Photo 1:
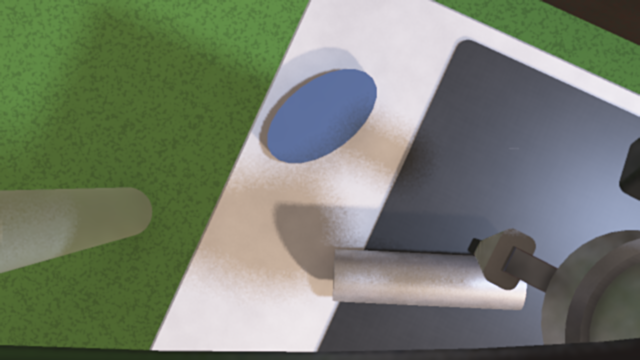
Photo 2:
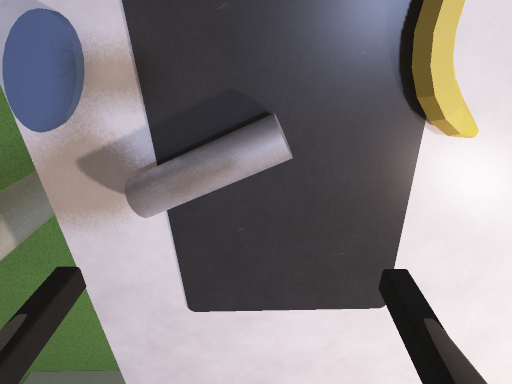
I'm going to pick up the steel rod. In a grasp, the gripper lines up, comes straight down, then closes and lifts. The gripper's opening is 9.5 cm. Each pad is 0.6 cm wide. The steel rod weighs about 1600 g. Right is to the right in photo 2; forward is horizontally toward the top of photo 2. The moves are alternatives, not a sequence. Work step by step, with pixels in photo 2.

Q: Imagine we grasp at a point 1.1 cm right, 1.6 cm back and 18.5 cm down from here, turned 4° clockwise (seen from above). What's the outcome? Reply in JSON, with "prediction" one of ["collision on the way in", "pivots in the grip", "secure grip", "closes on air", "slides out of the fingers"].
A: Open fingertips: (210, 139) and (315, 147)
Their height above the table: 1.6 cm
Way in: a finger hits the steel rod at (206, 149).
Answer: {"prediction": "collision on the way in"}

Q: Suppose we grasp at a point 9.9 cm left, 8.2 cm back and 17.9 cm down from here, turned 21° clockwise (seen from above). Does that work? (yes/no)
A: Open fingertips: (101, 194) and (197, 223)
Their height above the table: 2.2 cm
Way in: clear.
The fingers overlap it by 1.7 cm from their tips.
They meet a corner or a slope.
That's too steep for friction to hold.
Answer: no

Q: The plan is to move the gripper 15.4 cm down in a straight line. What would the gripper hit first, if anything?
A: Path of the gripper's tip: (230, 277) to (249, 136)
Height above the table: 20.1 cm to 4.7 cm
Nothing is in the way.
Answer: Nothing
